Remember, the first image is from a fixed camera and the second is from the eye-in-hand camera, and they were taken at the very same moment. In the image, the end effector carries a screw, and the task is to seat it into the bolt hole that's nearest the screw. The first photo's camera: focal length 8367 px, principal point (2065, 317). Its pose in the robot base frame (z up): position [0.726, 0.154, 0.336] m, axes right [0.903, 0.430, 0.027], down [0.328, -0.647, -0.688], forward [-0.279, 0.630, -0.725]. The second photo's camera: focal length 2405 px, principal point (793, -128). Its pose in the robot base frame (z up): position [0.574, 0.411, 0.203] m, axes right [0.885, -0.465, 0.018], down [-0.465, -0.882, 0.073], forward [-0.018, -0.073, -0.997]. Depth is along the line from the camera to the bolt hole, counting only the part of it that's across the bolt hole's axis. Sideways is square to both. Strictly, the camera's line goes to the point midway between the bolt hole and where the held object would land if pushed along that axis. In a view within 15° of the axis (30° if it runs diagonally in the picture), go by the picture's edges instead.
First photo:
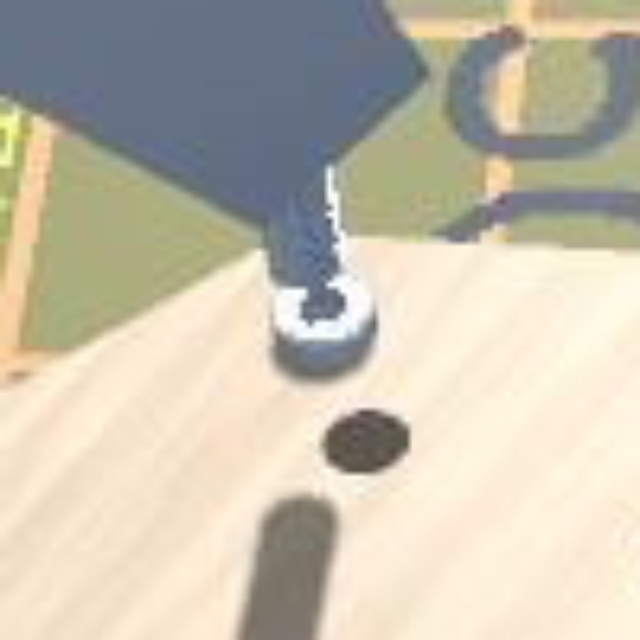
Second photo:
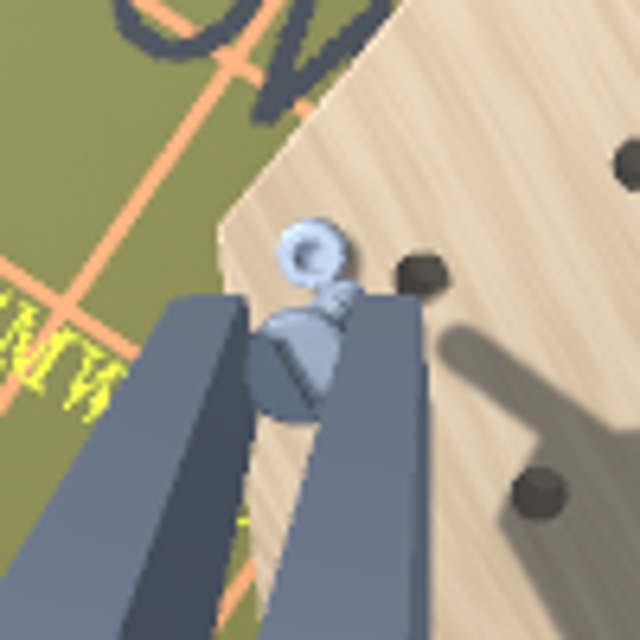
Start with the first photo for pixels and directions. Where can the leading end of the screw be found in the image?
(307, 266)
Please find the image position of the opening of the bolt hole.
(366, 442)
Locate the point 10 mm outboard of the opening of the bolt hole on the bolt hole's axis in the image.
(342, 307)
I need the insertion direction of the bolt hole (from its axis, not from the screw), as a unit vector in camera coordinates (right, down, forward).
[-0.03, 0.69, 0.73]
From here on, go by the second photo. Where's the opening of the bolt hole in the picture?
(421, 279)
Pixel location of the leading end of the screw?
(342, 303)
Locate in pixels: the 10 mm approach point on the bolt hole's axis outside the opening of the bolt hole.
(403, 312)
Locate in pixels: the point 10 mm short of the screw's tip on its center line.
(318, 339)
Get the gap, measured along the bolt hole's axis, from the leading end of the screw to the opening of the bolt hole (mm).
9 mm
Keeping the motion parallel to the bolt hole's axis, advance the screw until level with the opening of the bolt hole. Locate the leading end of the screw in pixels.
(362, 275)
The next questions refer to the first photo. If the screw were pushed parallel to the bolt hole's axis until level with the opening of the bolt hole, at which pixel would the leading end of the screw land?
(328, 385)
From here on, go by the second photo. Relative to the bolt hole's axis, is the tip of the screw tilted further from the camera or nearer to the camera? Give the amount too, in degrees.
0°
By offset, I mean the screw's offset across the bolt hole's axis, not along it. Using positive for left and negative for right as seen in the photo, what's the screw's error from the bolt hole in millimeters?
+4 mm
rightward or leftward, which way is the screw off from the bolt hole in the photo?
leftward
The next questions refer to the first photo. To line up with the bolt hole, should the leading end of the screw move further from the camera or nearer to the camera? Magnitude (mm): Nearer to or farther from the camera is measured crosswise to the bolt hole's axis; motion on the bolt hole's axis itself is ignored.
Nearer, 4 mm
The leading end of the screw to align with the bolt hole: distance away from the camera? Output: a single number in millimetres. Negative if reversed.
-4
